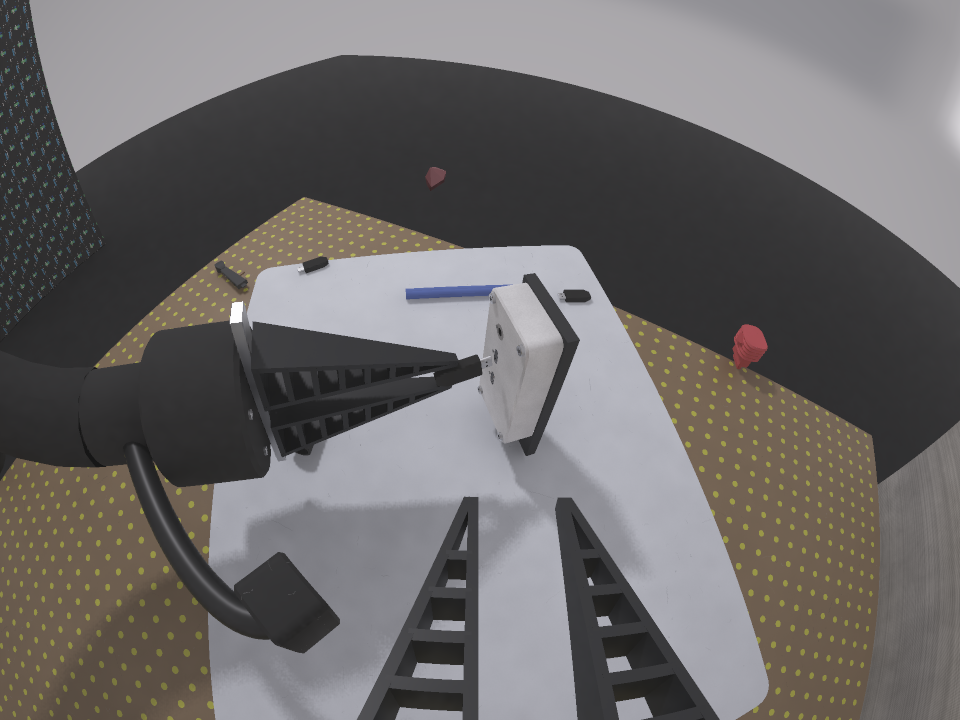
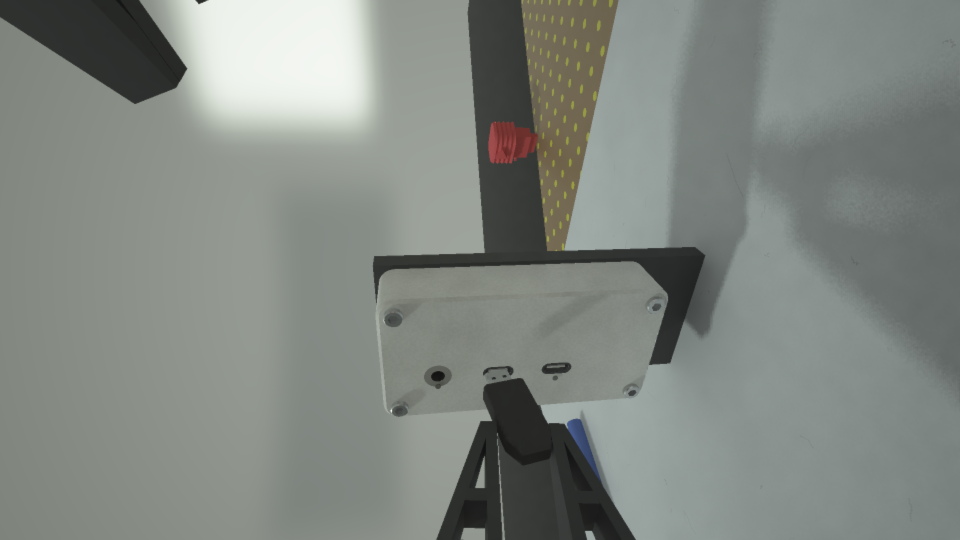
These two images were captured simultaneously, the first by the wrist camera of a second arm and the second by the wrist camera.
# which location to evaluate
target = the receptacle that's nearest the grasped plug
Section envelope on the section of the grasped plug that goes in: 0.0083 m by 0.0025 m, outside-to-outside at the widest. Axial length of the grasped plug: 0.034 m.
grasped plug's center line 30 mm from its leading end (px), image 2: (531, 446)
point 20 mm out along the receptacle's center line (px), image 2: (509, 417)

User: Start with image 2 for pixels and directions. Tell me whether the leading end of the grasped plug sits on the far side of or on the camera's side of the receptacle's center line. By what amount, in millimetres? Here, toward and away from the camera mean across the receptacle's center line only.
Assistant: camera's side, 3.9 mm
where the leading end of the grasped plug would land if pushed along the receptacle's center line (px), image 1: (498, 358)
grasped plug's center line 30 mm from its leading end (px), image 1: (441, 377)
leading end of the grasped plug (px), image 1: (491, 360)
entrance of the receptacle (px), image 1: (495, 356)
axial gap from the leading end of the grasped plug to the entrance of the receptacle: 4.3 mm

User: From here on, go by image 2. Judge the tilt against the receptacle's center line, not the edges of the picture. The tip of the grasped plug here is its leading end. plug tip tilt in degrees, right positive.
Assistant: -9
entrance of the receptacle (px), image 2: (498, 372)

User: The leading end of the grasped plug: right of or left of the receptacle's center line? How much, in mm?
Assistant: left, 1.0 mm

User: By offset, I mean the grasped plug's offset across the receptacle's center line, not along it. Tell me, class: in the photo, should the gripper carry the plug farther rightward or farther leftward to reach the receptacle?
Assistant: It should carry it farther rightward.
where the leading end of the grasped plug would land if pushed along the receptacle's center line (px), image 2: (493, 364)

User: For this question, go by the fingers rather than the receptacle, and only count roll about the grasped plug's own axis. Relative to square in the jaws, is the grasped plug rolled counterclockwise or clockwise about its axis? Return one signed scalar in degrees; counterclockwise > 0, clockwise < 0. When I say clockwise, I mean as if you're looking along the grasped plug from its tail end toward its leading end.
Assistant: 0
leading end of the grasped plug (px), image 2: (495, 373)

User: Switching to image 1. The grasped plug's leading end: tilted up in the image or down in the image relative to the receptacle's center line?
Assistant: up
